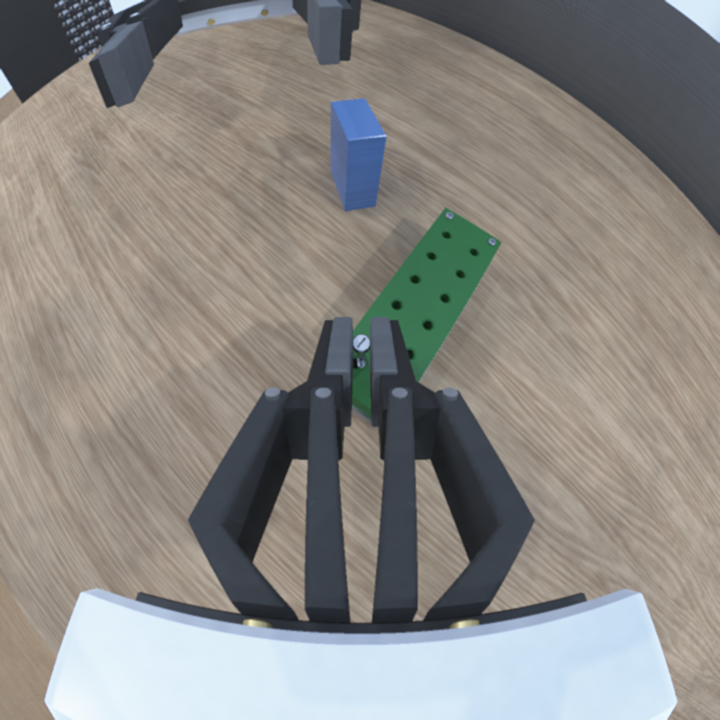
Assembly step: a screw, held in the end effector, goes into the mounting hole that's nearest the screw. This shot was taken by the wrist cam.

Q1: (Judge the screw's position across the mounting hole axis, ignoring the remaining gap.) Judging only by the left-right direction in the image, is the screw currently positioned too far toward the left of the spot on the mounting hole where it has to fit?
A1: No

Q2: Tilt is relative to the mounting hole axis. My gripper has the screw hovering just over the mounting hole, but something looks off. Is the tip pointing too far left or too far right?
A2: Too far right.

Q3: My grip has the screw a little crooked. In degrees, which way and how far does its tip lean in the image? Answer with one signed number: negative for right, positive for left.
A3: -4°

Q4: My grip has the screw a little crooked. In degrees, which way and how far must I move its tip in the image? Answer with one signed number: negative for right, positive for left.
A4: 4°
